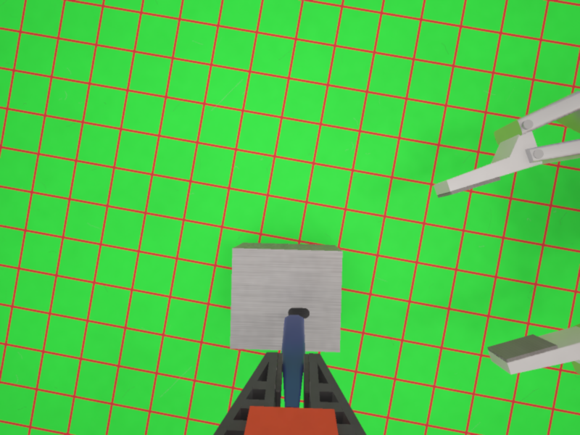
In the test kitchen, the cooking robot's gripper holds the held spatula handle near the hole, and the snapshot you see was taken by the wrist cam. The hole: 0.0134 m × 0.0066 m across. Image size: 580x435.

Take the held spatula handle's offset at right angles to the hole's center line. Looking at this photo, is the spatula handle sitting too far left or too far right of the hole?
It's sitting too far left.
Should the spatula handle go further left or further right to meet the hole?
right
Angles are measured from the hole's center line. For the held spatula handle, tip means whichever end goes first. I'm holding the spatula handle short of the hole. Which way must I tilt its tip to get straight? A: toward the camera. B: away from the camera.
B
